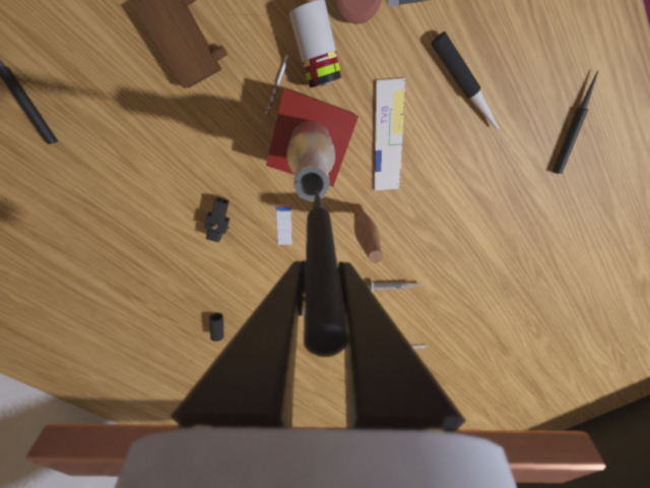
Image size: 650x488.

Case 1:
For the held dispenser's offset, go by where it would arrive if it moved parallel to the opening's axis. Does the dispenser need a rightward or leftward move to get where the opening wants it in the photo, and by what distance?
Leftward, 2.8 mm
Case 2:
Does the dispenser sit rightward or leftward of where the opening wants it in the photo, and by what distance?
Rightward, 2.8 mm
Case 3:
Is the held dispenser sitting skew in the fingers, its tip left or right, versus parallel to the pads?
left
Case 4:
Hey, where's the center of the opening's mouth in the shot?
x=311, y=184
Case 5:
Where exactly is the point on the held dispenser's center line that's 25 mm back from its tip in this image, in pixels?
x=318, y=208
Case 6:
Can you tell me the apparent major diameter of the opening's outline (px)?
24 px
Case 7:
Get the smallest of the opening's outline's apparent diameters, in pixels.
23 px
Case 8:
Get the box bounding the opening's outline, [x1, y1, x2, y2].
[299, 172, 323, 195]
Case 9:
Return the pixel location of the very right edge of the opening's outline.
x=323, y=183
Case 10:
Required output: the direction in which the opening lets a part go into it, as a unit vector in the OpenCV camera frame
[-0.05, -0.48, 0.87]
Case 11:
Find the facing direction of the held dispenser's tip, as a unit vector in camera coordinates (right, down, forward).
[-0.04, -0.48, 0.87]
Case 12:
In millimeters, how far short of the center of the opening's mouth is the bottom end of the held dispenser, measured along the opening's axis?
10.7 mm
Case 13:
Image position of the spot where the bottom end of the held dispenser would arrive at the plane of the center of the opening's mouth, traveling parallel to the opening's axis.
x=316, y=185
